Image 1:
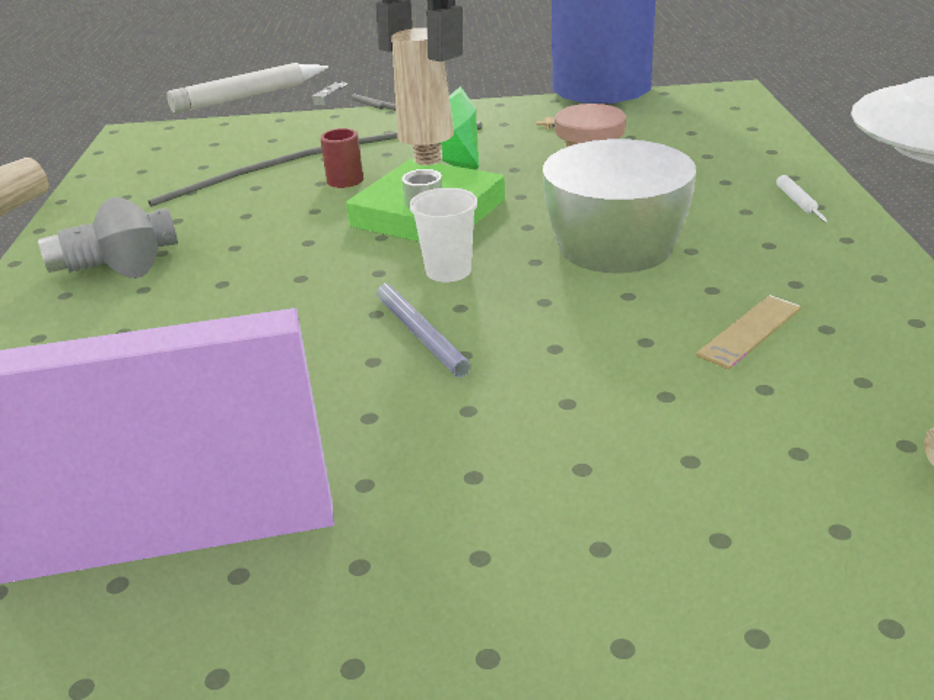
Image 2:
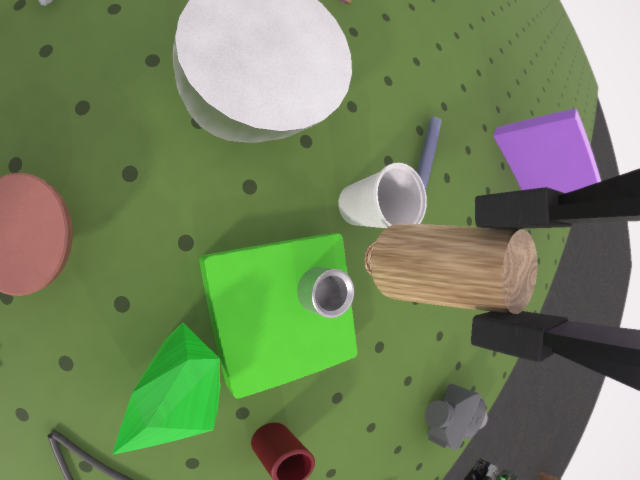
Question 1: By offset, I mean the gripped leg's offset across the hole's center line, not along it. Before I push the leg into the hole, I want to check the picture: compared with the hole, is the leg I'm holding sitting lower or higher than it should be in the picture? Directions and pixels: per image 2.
higher
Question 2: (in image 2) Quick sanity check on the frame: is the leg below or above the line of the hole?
Above
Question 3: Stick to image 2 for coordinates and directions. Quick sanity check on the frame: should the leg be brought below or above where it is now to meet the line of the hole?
Below
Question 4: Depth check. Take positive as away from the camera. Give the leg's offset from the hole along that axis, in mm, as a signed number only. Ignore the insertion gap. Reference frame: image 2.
+8.1
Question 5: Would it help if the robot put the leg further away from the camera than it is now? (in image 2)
No
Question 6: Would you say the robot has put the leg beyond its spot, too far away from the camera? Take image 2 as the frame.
Yes
